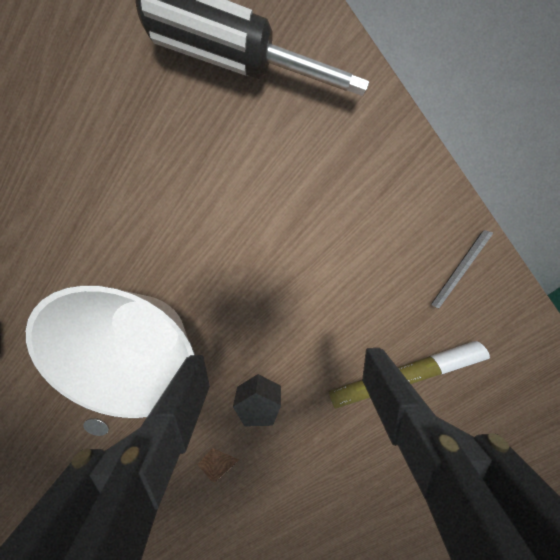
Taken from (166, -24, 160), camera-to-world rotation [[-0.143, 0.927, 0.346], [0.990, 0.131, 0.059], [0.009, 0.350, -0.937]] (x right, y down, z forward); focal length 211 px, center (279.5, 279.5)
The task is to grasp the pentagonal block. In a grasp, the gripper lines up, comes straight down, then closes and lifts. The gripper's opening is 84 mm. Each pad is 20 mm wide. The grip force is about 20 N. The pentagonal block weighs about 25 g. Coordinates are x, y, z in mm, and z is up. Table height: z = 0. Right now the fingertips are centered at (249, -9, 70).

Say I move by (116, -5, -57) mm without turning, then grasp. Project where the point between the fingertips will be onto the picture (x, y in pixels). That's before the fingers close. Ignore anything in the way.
(260, 417)

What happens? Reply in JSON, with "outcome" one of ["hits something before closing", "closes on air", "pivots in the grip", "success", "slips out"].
{"outcome": "success"}

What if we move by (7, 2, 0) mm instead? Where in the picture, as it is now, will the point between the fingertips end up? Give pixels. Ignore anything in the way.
(287, 379)

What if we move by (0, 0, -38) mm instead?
(283, 328)

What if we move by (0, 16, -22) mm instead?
(308, 345)

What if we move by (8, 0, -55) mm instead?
(281, 325)
